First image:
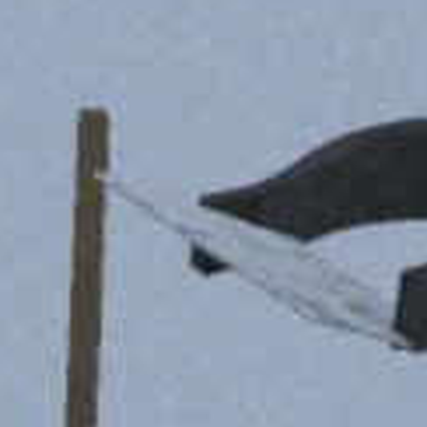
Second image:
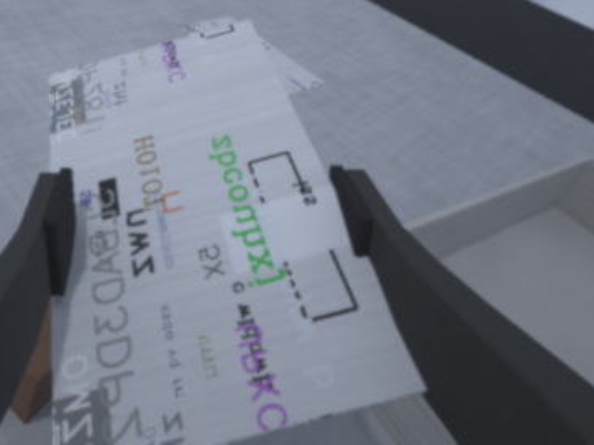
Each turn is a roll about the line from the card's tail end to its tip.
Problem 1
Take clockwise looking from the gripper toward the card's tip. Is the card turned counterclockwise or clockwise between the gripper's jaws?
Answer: counterclockwise
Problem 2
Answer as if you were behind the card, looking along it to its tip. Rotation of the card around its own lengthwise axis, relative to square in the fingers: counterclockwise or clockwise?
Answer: counterclockwise
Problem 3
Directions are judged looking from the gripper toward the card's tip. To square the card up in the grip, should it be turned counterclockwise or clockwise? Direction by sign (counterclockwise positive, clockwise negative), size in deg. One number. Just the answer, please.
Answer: -12
